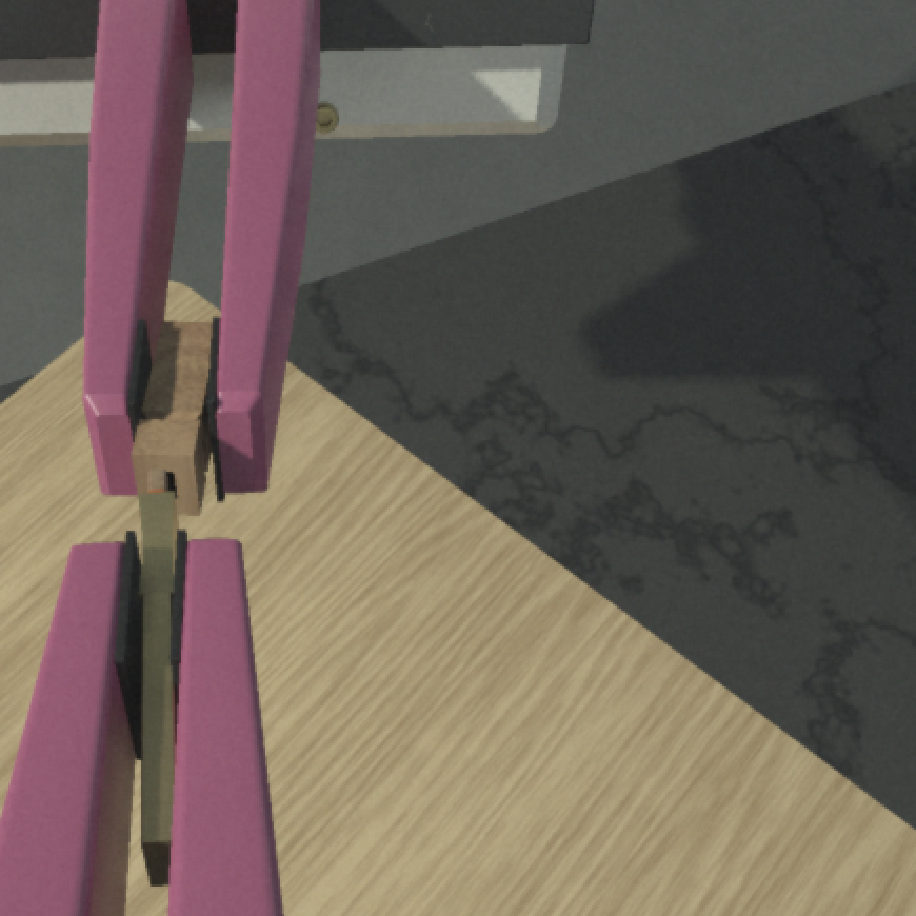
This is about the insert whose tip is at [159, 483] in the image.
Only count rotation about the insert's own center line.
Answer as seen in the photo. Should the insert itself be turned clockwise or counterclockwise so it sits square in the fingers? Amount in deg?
0°
